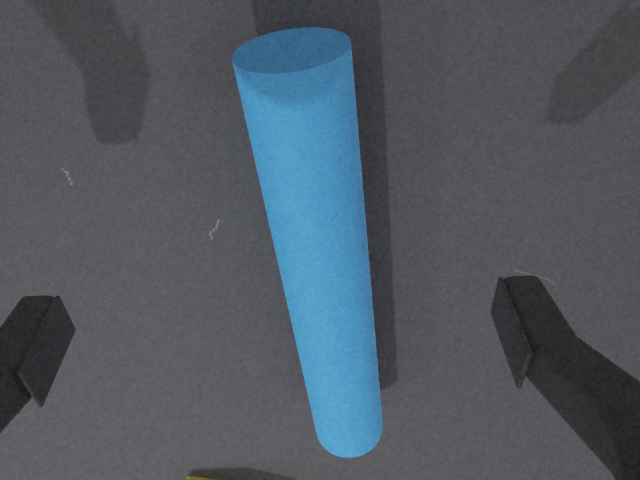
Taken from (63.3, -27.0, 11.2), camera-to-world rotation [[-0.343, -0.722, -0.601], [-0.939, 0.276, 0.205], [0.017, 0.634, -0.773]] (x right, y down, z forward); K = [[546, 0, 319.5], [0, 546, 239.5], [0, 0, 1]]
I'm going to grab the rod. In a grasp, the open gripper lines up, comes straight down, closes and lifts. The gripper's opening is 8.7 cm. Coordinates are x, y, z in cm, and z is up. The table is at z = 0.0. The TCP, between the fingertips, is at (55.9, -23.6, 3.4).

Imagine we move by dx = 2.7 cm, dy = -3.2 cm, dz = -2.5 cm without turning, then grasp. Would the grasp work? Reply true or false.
true
